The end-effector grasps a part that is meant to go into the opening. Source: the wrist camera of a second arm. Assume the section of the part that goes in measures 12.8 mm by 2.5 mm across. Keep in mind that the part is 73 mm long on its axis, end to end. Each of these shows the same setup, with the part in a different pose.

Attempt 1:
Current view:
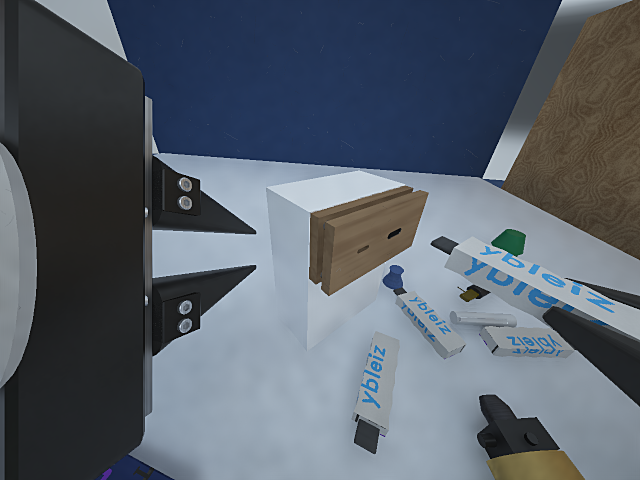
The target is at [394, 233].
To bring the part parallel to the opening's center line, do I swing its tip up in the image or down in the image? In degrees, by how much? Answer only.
3° down
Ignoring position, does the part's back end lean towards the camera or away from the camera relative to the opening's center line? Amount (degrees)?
1° towards
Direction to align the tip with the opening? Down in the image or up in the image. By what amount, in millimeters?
6.4 mm down
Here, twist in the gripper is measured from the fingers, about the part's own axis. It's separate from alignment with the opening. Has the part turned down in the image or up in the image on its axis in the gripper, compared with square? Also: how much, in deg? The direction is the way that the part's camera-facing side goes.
2° up
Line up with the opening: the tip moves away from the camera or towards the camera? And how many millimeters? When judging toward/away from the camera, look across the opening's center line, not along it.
9.4 mm away
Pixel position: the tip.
[436, 240]

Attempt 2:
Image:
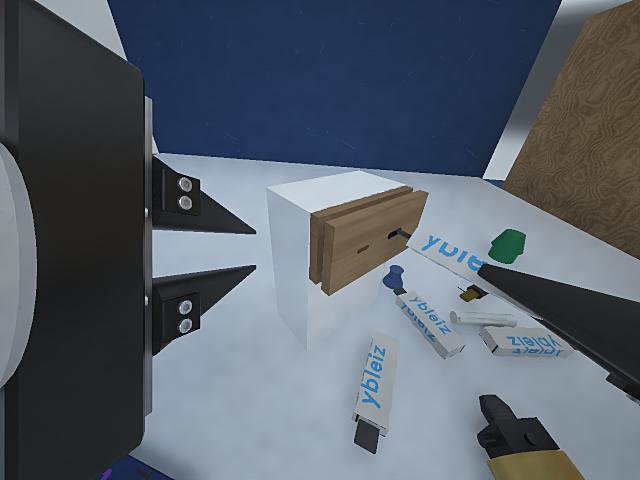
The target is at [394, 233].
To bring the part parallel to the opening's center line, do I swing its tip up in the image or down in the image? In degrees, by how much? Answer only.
2° down
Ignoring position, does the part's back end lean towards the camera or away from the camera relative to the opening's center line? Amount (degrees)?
1° away
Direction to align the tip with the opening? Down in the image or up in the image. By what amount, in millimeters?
2.1 mm down
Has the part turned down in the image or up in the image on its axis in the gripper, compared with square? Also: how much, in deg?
0°
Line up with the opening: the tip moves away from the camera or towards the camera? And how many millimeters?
0.2 mm towards
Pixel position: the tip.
[399, 232]
